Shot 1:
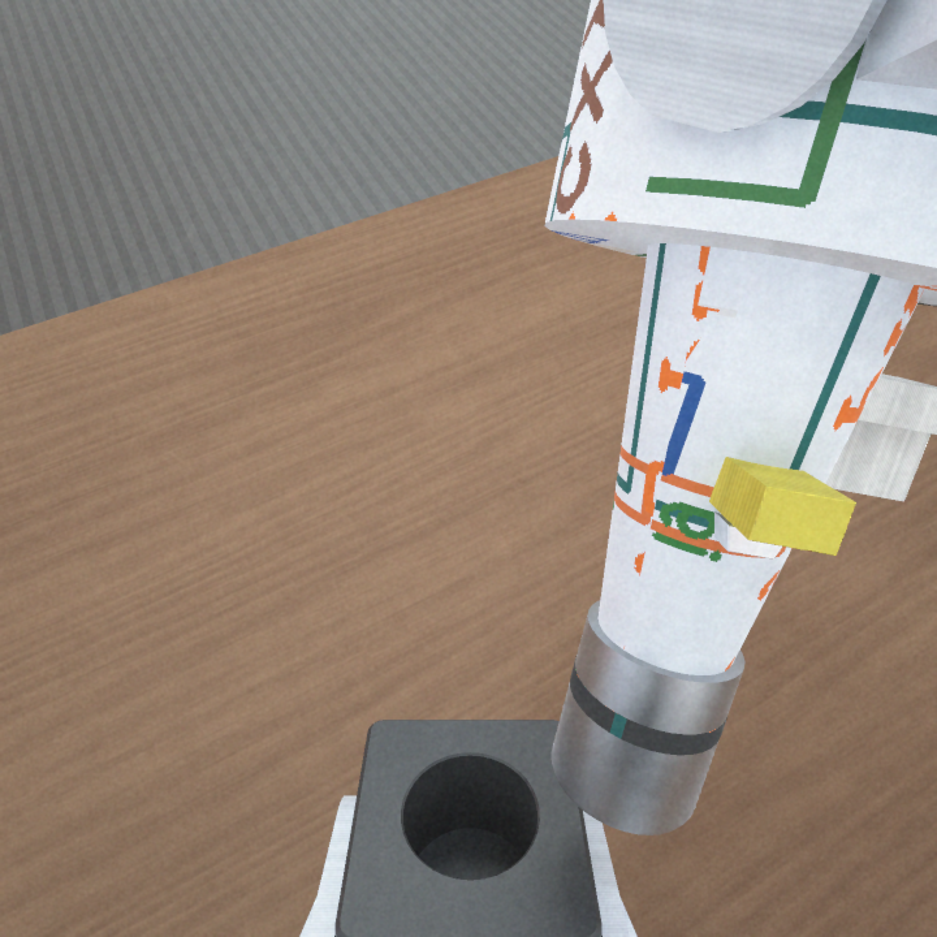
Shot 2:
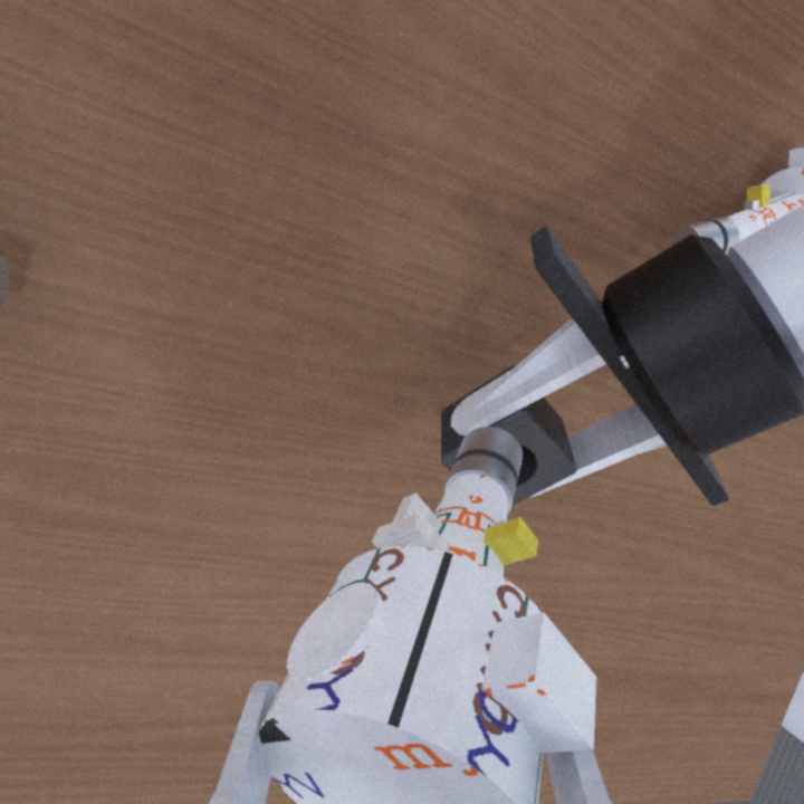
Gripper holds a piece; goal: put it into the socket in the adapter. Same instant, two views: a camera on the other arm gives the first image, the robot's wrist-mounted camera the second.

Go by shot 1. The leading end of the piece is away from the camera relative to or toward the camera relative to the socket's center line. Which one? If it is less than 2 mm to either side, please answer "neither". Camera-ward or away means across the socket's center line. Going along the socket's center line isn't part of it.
Toward
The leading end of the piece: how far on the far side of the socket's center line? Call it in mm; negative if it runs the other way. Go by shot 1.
-2.5
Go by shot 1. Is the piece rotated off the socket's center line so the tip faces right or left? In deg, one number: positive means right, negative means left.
-9
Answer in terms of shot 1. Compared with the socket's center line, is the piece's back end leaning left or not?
No
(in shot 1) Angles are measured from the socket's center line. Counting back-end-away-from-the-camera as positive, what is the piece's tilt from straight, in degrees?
12 degrees
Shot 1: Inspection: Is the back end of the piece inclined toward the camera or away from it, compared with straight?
The back end is inclined 12° away from the camera.
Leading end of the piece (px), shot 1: (620, 778)
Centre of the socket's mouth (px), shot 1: (470, 810)
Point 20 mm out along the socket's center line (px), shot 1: (470, 709)
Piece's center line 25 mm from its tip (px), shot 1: (673, 604)
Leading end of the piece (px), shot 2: (491, 450)
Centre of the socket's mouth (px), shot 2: (508, 466)
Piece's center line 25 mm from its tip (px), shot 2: (474, 507)
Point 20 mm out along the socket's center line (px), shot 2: (514, 509)
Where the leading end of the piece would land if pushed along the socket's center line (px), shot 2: (488, 422)
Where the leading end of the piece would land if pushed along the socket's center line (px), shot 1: (609, 847)
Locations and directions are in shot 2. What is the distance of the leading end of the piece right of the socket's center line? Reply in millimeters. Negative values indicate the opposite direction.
-4.4
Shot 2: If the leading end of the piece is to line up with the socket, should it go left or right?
Right
